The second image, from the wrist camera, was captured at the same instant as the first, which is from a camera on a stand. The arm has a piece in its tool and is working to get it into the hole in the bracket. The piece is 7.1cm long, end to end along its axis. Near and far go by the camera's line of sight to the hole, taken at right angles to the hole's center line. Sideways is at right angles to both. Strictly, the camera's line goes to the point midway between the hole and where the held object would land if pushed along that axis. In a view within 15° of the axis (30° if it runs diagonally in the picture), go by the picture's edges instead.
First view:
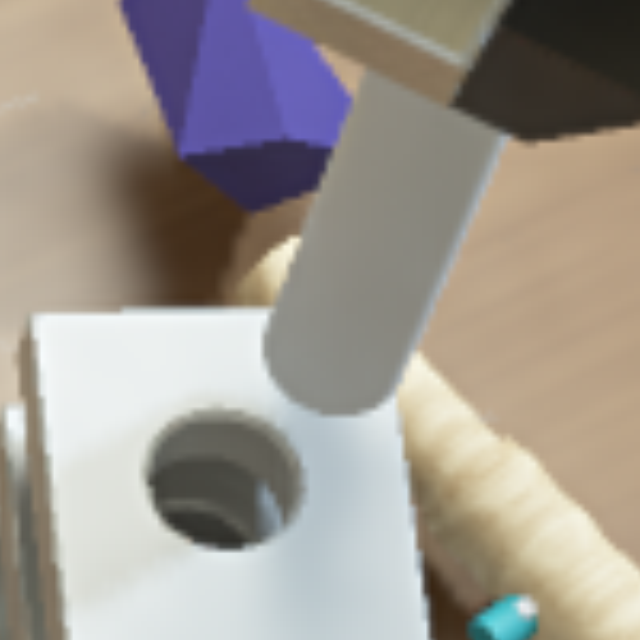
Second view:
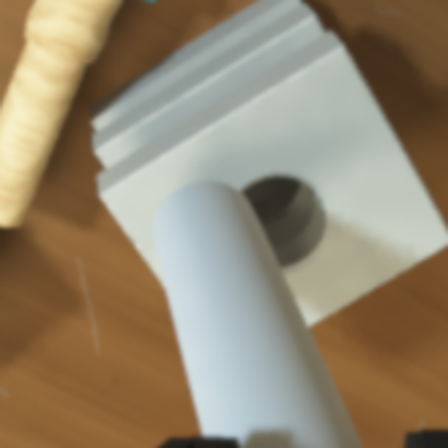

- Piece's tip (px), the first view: [334, 352]
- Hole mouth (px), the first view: [223, 480]
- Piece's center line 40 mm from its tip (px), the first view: [429, 119]
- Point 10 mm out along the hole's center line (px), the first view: [244, 425]
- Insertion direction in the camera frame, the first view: [-0.03, 0.46, 0.89]
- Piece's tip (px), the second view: [204, 229]
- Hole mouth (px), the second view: [278, 225]
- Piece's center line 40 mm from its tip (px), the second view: [264, 396]
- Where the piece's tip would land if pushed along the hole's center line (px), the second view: [196, 201]
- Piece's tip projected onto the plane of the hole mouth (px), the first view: [313, 404]
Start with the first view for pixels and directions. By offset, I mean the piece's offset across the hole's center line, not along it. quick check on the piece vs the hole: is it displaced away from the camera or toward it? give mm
away from the camera, 10.1 mm
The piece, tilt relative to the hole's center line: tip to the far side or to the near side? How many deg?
Far side, 1°
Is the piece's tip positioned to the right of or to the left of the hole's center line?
Right
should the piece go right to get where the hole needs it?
no
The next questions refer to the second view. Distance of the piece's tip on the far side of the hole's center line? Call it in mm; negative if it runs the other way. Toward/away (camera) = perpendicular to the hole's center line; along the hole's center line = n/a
-7.0
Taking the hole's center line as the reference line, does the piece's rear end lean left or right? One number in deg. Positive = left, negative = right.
-1
